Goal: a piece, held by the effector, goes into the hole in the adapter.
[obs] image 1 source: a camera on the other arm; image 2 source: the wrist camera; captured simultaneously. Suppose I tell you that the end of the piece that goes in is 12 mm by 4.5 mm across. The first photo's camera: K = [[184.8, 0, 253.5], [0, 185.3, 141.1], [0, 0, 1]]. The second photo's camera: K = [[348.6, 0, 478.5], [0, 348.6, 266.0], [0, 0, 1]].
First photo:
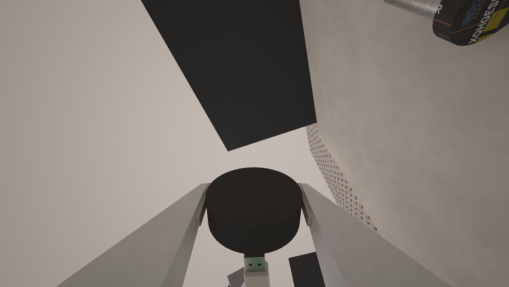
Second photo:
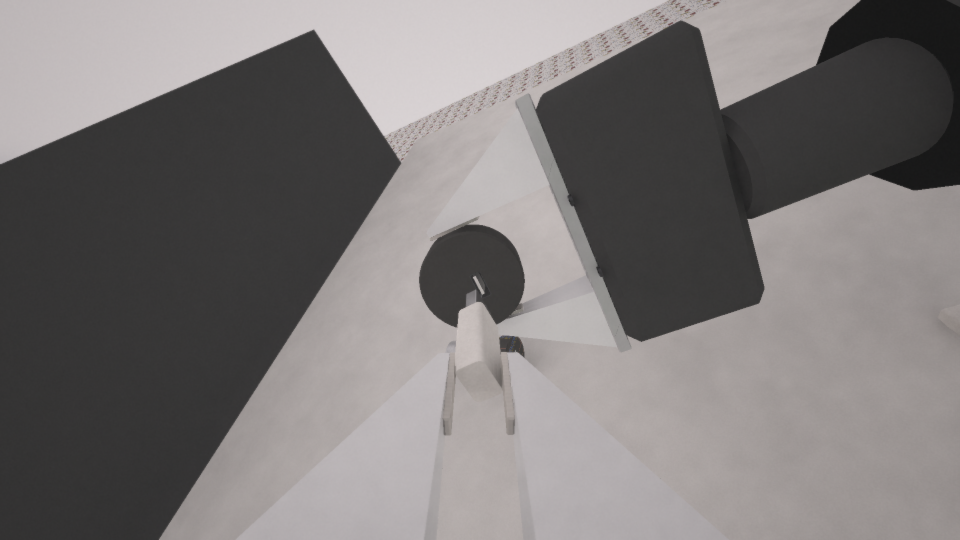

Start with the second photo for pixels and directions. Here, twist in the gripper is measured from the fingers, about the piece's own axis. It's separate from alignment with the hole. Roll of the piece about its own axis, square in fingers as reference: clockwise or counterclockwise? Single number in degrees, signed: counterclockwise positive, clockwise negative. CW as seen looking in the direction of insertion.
28.0

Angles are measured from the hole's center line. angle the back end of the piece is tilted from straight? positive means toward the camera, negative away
-5.1°

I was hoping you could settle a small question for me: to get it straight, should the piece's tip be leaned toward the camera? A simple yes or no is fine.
No

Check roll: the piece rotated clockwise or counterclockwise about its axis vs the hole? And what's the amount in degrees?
Counterclockwise, 2.2 deg

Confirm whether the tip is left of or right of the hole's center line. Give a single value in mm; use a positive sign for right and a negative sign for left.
-0.5

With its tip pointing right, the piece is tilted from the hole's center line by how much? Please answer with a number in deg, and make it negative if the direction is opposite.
-1.7

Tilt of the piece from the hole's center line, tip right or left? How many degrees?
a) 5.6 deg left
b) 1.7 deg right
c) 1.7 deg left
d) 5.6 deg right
c

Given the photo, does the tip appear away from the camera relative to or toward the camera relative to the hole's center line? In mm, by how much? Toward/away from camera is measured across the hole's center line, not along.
Toward, 2.3 mm

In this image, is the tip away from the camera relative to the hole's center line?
No

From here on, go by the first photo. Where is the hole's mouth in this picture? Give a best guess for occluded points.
(258, 219)

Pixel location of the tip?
(254, 254)

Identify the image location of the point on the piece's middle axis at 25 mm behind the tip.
(257, 282)

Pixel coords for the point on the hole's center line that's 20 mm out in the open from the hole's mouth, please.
(258, 247)

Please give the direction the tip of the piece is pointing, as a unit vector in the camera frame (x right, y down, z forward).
[-0.09, -0.93, -0.36]

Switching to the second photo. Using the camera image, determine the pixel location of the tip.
(478, 303)

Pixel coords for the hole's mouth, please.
(480, 285)

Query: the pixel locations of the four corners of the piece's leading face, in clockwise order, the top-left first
(465, 294), (476, 289), (490, 312), (480, 317)

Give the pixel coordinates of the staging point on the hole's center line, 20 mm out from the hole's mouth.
(479, 303)

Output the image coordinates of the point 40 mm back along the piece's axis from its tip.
(479, 374)

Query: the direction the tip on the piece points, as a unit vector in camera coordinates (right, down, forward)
[-0.01, -0.41, 0.91]

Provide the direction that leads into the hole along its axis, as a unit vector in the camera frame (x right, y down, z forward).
[0.02, -0.33, 0.95]

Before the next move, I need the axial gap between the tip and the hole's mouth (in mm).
24.6 mm

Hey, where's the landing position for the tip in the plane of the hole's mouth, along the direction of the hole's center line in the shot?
(479, 280)

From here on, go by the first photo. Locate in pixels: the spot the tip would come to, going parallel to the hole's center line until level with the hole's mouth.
(254, 220)
